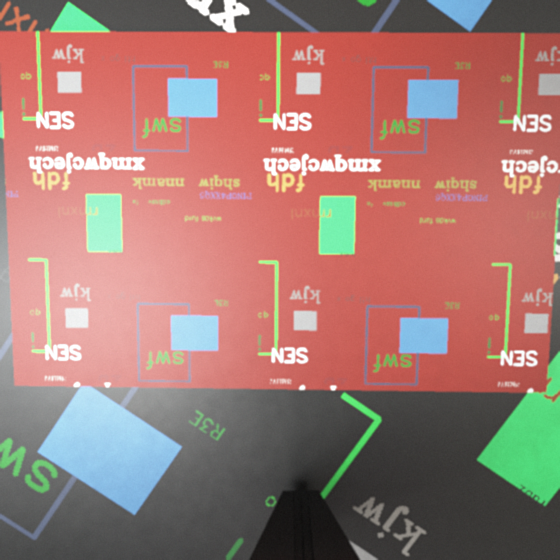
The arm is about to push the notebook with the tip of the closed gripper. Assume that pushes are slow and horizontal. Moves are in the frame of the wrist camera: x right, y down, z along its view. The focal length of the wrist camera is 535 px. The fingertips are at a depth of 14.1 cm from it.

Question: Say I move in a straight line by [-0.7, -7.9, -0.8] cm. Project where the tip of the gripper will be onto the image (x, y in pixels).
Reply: [273, 209]

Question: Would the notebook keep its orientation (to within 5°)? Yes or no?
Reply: Yes
